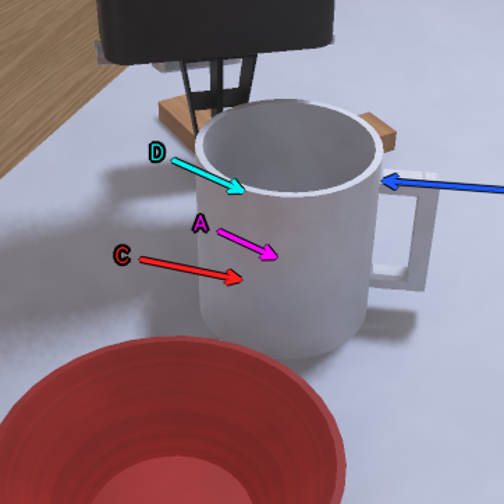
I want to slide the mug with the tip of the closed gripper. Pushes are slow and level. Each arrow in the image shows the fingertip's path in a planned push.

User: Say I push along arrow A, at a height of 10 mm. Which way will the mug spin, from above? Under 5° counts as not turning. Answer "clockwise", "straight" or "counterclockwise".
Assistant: clockwise
